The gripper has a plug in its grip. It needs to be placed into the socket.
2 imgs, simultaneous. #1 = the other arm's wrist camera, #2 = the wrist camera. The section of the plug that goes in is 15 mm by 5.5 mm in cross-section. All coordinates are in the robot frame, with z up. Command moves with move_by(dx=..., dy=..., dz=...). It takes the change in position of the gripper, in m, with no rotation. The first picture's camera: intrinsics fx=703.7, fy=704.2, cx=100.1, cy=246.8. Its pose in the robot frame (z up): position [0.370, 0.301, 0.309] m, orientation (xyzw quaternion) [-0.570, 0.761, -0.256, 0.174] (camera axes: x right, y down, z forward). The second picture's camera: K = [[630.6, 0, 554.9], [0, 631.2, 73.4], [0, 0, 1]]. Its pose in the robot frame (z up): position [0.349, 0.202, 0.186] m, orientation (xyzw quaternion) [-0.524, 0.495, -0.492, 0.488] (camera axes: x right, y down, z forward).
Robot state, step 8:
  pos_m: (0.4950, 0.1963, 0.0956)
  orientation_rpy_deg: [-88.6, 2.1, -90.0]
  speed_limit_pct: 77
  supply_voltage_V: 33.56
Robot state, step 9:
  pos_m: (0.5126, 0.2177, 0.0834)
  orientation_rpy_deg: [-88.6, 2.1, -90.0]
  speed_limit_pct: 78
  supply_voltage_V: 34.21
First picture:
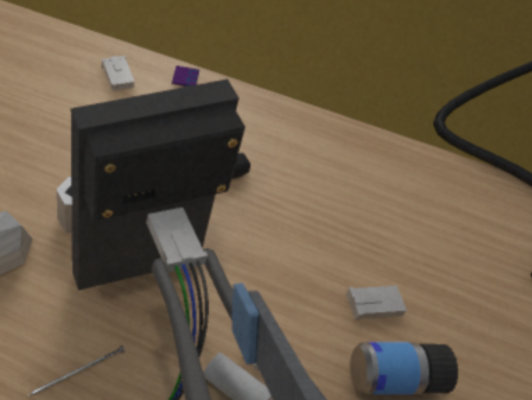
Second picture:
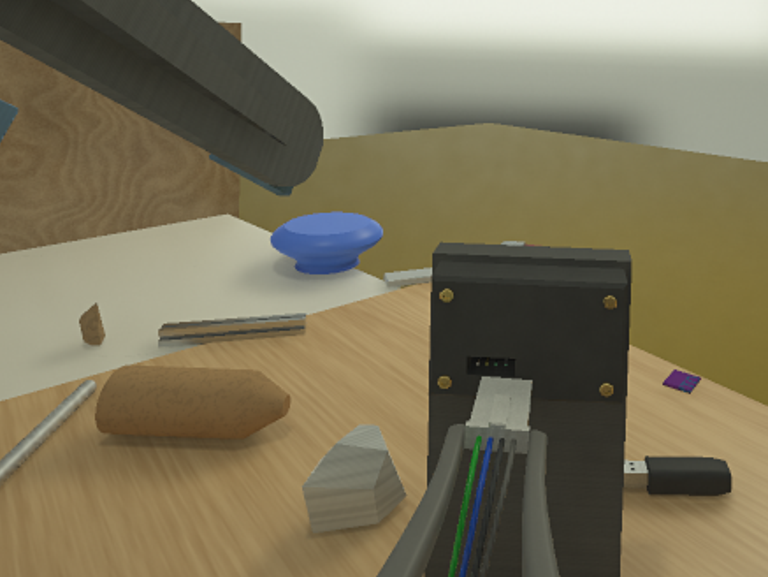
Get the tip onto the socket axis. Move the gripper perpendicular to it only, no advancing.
move_by(dx=0.0000, dy=0.0062, dz=-0.0002)

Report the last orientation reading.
[-88.6, 2.1, -90.0]

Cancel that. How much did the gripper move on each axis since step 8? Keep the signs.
(0.0176, 0.0214, -0.0122)

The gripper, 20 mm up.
move_by(dx=0.0000, dy=0.0000, dz=0.0200)
